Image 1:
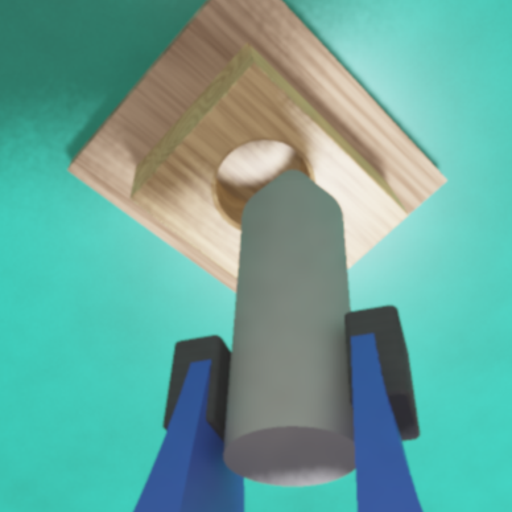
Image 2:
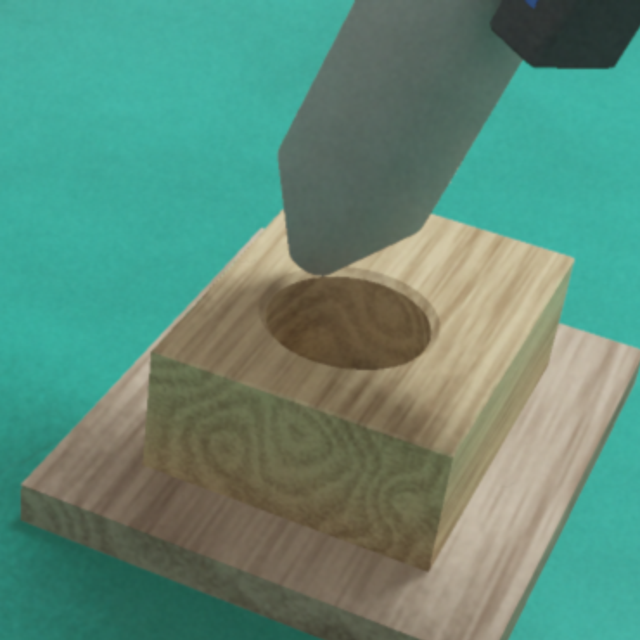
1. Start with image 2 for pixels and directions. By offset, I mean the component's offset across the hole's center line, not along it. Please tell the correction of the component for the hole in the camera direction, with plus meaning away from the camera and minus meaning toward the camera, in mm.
-4.1 mm

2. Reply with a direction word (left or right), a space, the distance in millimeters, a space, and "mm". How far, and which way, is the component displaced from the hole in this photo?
left 7.2 mm

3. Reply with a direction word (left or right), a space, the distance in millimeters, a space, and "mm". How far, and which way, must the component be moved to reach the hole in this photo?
right 7.2 mm

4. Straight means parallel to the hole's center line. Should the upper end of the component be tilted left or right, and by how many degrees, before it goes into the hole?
Left, 18.5 degrees

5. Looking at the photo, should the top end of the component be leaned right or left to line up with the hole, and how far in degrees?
Left, 18.5°

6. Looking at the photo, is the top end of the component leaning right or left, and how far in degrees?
Right, 18.5°
